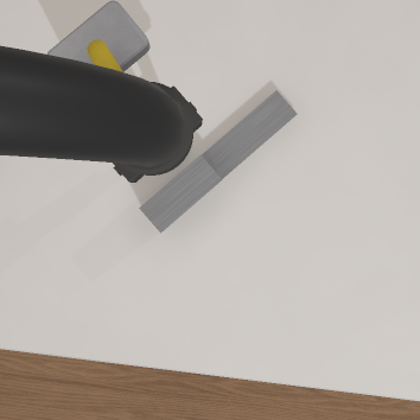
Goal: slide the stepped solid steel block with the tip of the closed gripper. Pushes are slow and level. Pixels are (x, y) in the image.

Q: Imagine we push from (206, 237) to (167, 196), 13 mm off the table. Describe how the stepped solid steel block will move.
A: It slides, and turns clockwise by about 20° (seen from above).
